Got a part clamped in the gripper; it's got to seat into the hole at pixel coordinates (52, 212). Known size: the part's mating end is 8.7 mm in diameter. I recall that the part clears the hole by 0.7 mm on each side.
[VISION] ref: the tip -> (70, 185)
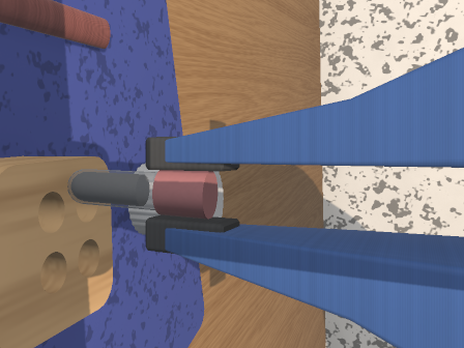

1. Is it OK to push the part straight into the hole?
No. Tilt the part's rear end 3 degrees to the near side, pivoting on its tip. Move the part 7 mm toward the bottom of the picture and 5 mm to the near side. Then guide it straight in.
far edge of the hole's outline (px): (64, 212)
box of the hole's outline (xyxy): [38, 191, 64, 233]
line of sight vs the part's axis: 56 degrees
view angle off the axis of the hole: 51 degrees
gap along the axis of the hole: 1 mm
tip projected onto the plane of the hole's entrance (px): (66, 185)
